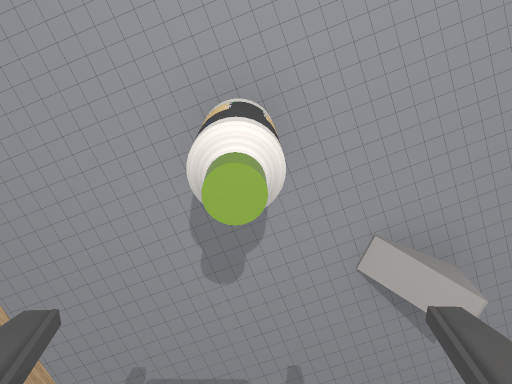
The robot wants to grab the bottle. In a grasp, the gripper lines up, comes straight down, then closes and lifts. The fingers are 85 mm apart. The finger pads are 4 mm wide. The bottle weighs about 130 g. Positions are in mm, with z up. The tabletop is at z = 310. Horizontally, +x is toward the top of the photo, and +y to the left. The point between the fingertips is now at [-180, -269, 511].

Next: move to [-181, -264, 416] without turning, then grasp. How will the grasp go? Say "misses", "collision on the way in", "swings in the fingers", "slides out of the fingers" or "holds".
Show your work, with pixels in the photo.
Open fingertips: [138, 187] and [330, 186]
Their height above the table: 106 mm
Way in: clear.
The fingers overlap it by 10 mm from their tips.
Width at the pads: 27 mm
Once gripped, the pads press on it head-on.
Weight: about 130 g
Center of mass: [237, 154], 0 mm horizontally from the middle of where it's gripped
The pads can hold that.
Answer: holds

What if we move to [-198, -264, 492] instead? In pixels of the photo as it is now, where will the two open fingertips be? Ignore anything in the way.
[80, 330] and [376, 327]

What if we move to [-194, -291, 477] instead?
[180, 287] and [445, 285]

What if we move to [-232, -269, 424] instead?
[154, 295] and [336, 293]

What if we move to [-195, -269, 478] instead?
[110, 292] and [378, 290]

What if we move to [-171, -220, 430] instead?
[17, 175] and [230, 175]

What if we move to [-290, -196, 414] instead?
[28, 381] and [189, 379]
